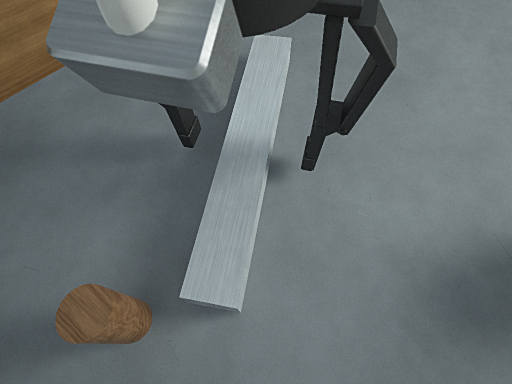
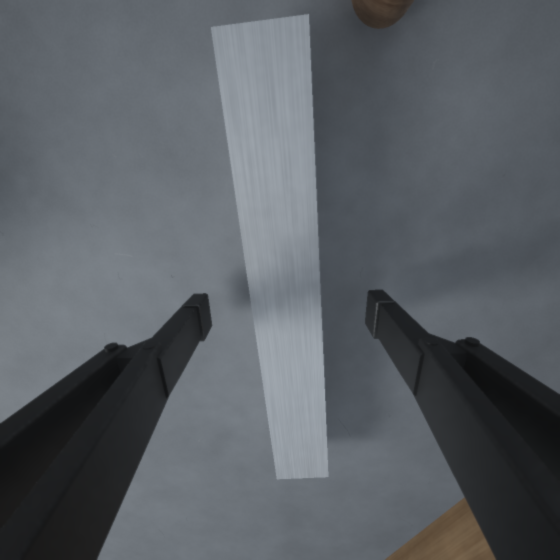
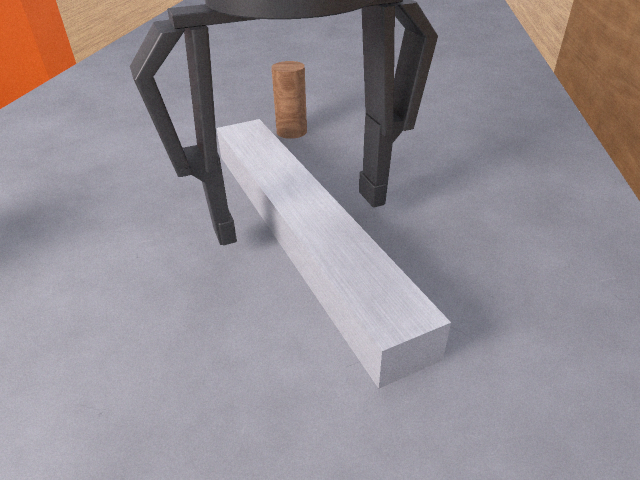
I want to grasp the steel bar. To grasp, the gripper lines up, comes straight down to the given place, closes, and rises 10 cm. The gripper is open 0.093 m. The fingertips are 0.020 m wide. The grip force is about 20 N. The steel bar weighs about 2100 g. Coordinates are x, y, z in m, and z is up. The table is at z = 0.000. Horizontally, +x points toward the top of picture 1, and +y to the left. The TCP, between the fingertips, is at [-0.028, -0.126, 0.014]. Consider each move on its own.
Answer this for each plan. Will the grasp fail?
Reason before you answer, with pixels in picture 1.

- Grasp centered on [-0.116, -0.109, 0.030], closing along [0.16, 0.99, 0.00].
Open fingertips: [154, 231] and [289, 250]
Their height above the table: 0.030 m
Way in: clear.
Between the pads: nothing. They close 0.003 m short of it.
Answer: Yes

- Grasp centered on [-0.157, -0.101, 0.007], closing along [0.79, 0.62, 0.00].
Open fingertips: [174, 257] and [251, 374]
Their height above the table: 0.007 m
Way in: clear.
The fingers overlap it by 0.020 m from their tips.
They meet a corner or a slope.
That's too steep for friction to hold.
Answer: Yes
